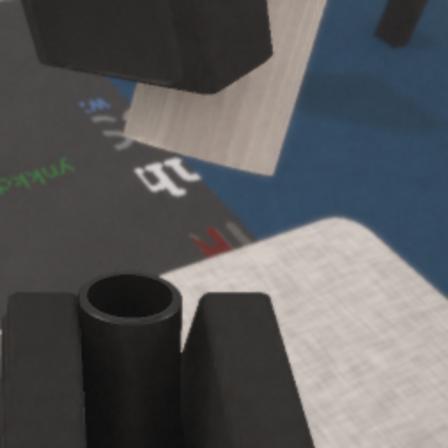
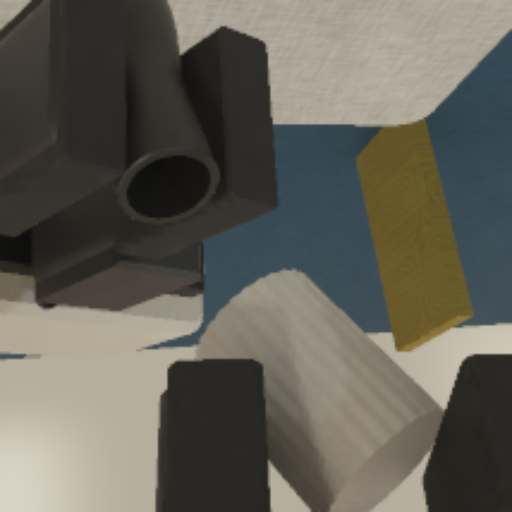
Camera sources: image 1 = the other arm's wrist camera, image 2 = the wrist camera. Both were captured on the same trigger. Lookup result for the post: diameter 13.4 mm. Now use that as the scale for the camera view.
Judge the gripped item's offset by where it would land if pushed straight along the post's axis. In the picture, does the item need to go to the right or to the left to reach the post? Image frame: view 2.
It needs to go to the left.

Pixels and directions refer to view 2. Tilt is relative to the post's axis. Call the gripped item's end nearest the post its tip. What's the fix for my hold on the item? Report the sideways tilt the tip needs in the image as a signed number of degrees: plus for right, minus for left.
19.8°

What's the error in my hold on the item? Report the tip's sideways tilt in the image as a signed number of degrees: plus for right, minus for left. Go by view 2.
-19.8°

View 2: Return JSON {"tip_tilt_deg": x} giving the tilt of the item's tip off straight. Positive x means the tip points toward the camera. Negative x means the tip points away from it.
{"tip_tilt_deg": 5.1}

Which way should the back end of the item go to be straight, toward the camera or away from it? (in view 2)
Toward the camera, by 5.1°.

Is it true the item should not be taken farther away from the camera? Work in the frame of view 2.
Yes

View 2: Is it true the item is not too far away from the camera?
No
